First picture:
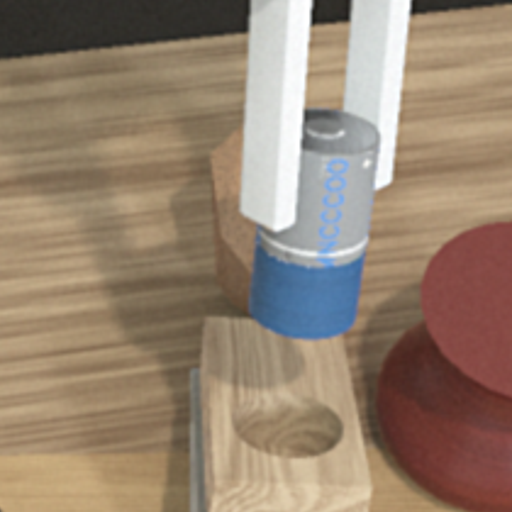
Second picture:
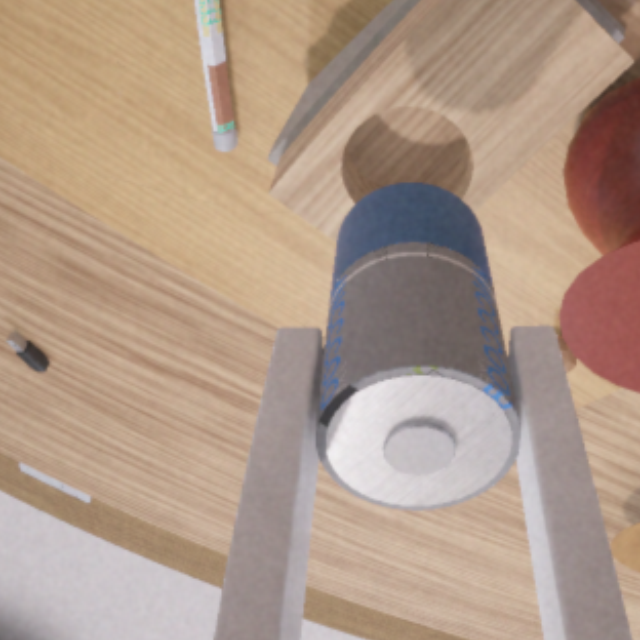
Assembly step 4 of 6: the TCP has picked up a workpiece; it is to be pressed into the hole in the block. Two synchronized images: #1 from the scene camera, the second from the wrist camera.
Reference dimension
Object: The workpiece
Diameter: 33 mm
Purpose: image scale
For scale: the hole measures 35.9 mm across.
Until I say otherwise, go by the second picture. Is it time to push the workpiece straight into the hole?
Yes. It's lined up and straight, so slide it straight in.
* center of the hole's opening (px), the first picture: (287, 424)
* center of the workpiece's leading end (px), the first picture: (301, 311)
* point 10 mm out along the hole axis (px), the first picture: (290, 398)
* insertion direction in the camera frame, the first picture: [-0.06, 0.87, 0.50]
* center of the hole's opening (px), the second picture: (407, 168)
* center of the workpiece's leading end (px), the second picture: (410, 248)
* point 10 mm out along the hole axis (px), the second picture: (407, 184)
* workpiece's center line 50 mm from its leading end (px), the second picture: (416, 400)
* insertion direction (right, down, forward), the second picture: [-0.11, -0.58, 0.81]
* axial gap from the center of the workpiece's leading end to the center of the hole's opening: 42 mm
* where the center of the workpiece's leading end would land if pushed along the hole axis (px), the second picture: (407, 168)
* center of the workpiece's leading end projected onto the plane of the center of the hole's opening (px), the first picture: (287, 424)
